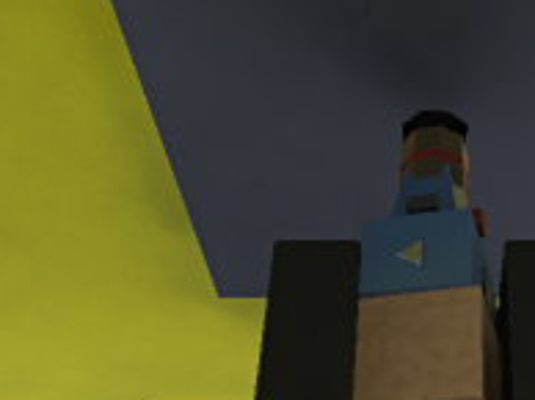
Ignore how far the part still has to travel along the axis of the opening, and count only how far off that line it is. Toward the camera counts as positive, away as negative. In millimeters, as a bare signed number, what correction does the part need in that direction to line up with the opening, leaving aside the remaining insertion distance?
-4.2

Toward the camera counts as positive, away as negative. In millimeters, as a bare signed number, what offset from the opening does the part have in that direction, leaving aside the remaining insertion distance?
4.2
